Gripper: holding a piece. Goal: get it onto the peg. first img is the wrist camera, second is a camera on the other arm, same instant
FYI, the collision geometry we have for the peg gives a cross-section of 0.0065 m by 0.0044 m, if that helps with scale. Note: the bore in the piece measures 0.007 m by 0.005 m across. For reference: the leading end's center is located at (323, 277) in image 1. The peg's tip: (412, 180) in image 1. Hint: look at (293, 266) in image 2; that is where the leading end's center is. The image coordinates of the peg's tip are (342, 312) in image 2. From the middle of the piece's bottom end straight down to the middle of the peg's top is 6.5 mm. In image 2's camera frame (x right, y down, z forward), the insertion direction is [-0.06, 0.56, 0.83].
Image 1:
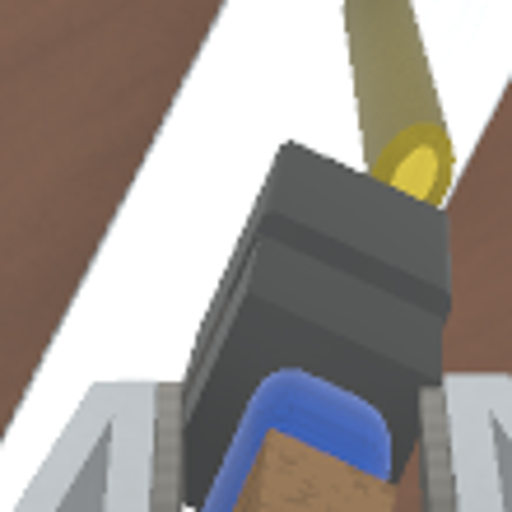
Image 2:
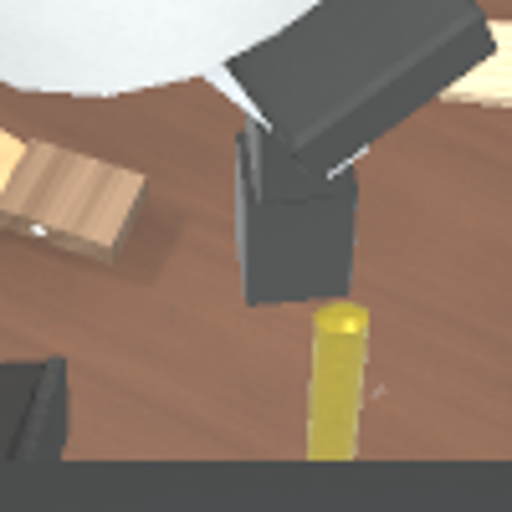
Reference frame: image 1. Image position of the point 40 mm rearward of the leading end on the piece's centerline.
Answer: (292, 488)
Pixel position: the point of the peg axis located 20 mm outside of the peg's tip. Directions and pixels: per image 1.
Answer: (431, 266)
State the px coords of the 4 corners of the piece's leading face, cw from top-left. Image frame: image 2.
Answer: (235, 235), (339, 225), (351, 297), (245, 308)
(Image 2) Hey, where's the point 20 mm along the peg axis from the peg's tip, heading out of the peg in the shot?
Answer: (350, 222)
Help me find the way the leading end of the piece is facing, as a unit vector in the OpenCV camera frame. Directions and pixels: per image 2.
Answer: [-0.05, 0.60, 0.80]
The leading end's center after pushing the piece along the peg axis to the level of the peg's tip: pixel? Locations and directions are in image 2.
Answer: (291, 294)
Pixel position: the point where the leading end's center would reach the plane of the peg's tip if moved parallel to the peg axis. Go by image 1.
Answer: (321, 249)
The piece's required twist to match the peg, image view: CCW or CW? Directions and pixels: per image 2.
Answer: CW
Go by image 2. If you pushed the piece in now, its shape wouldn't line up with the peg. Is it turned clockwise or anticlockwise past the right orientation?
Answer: It's turned anticlockwise past it.
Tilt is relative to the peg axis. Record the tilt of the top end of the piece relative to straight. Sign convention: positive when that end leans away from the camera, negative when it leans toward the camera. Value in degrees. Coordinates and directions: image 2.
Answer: 3.1°
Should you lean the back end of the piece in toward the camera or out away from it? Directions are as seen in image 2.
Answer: toward
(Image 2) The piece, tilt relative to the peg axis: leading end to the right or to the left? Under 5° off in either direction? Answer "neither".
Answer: neither
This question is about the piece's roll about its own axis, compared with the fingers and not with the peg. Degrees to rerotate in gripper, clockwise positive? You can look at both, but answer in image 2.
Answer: -25.0°
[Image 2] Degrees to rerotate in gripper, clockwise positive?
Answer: -25.0°
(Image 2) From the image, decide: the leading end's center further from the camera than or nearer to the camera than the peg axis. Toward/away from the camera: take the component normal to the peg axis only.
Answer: Further
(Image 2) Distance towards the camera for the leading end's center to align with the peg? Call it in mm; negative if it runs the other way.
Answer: +2.1
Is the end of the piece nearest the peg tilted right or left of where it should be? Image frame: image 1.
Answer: right
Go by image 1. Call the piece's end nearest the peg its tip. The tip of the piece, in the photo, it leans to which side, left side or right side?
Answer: right
